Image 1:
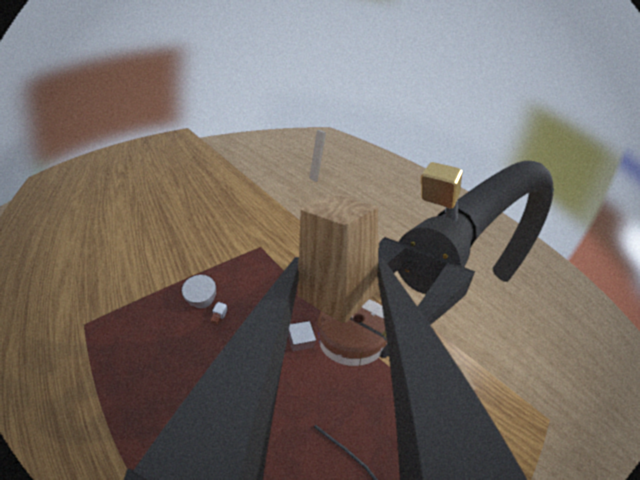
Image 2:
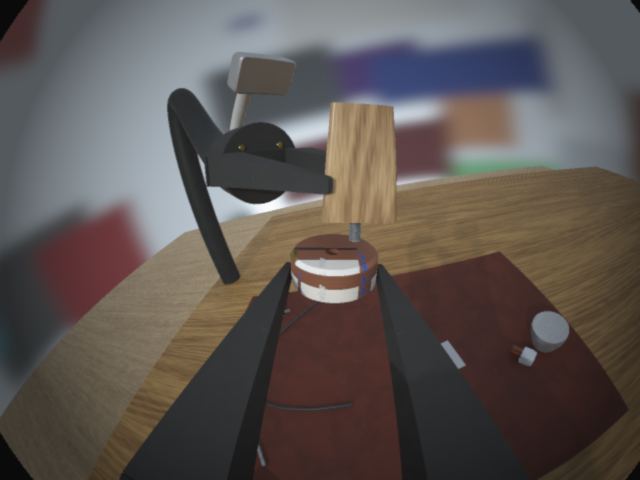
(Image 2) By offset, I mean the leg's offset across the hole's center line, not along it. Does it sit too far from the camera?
Yes.
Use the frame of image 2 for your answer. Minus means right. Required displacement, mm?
10.3 mm
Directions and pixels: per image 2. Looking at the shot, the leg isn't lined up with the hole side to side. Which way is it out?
Right
